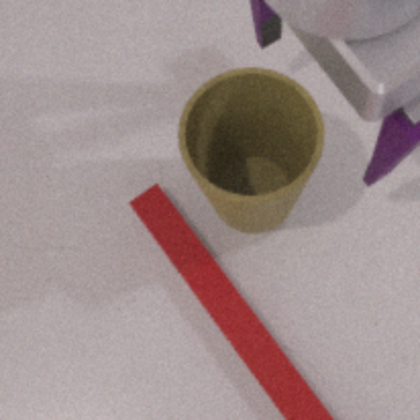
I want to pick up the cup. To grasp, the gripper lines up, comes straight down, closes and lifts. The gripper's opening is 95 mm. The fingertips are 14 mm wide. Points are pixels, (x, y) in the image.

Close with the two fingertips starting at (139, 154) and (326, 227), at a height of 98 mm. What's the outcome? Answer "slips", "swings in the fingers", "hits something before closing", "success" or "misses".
misses
